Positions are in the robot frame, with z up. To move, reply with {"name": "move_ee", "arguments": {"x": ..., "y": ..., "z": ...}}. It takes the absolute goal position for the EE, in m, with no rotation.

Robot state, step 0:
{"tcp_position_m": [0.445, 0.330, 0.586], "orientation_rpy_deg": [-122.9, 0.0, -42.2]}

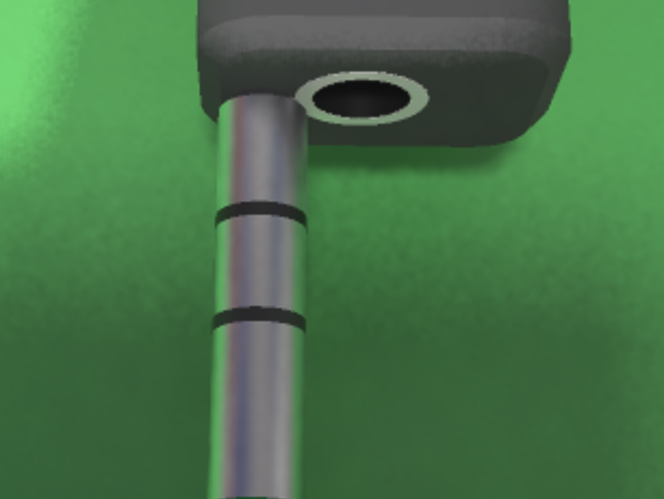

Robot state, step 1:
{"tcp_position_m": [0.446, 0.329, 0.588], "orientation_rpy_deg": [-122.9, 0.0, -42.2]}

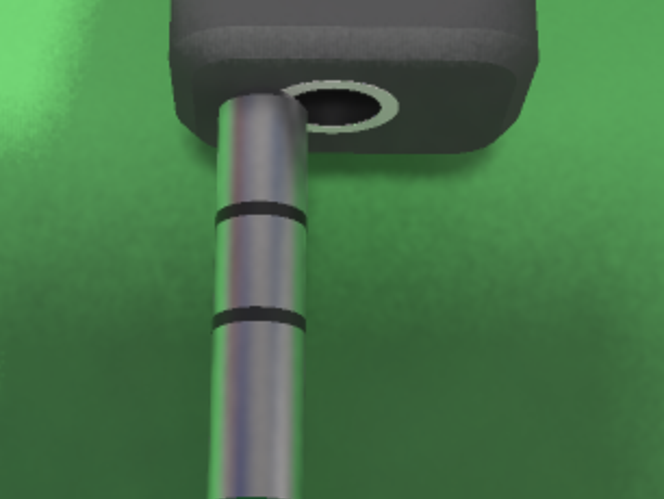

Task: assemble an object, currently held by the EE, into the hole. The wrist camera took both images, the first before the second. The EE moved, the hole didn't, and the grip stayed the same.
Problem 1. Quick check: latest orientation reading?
[-122.9, 0.0, -42.2]
